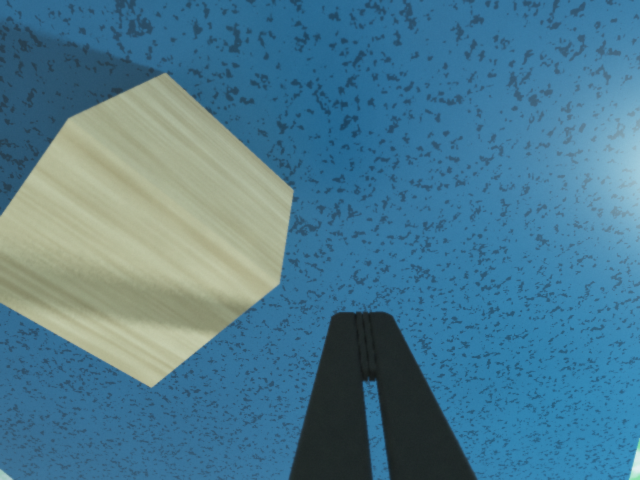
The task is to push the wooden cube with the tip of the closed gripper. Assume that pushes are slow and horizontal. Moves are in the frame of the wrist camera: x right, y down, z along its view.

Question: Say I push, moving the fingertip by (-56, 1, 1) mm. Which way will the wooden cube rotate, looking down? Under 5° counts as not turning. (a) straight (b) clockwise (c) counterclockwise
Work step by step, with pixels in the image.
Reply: The push goes from (361, 316) to (161, 319).
In the image, it goes mostly left.
The center of mass is at (158, 225). Projected to the push's height, it's at (137, 255).
The push's line passes below the center of mass.
Pushing left, below the center of mass, turns it clockwise.
Answer: b

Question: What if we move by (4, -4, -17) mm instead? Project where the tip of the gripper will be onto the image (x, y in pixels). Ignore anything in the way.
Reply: (387, 314)

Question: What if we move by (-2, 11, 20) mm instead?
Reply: (349, 339)
